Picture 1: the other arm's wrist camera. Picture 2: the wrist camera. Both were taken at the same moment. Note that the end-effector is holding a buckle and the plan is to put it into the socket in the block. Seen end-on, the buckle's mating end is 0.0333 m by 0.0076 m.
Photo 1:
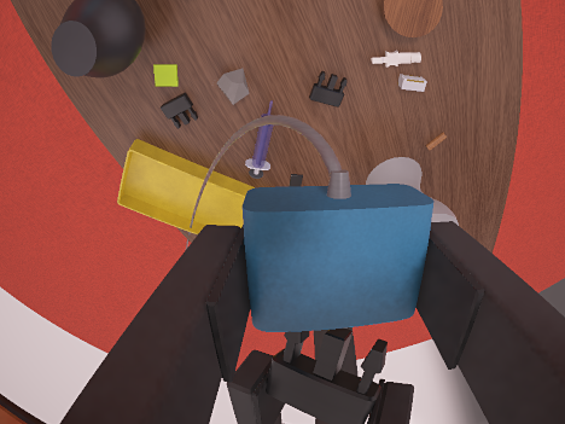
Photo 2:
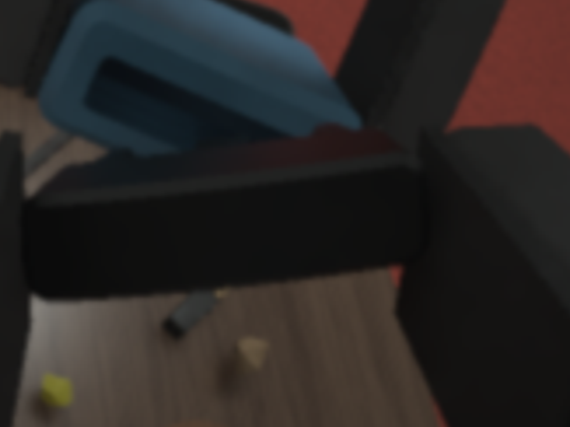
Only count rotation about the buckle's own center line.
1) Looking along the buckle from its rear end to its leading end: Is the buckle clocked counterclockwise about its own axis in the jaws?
yes

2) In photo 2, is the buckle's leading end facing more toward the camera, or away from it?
away
